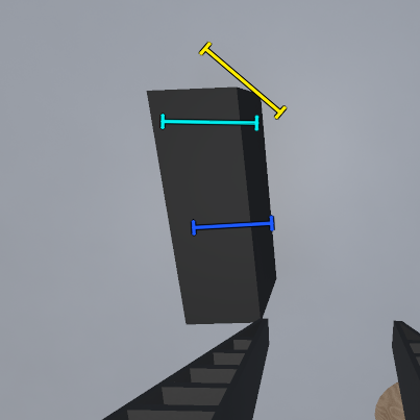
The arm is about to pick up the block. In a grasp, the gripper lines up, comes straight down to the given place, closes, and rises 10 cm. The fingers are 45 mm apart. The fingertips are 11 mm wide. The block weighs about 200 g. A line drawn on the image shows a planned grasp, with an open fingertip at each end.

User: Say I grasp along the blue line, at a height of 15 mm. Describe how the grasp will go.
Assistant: It's held firmly, and lifts cleanly.
